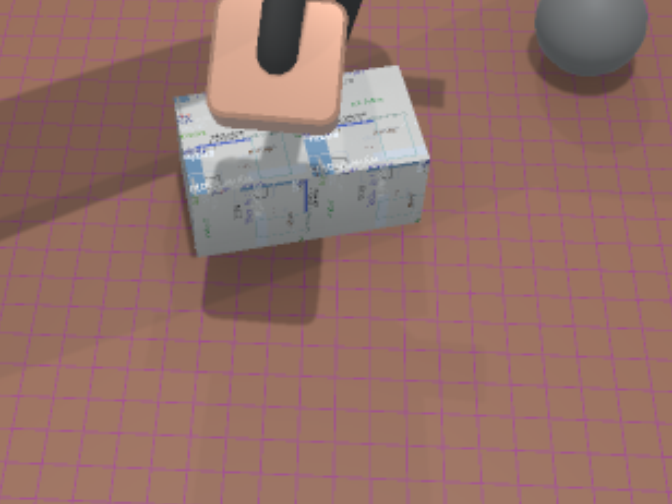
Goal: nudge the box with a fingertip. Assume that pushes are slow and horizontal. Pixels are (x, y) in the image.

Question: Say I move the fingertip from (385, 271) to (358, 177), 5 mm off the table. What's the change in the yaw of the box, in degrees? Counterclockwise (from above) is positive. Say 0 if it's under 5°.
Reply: 34

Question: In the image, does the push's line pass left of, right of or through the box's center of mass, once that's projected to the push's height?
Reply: Right of it

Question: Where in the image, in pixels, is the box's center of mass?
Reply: (298, 160)
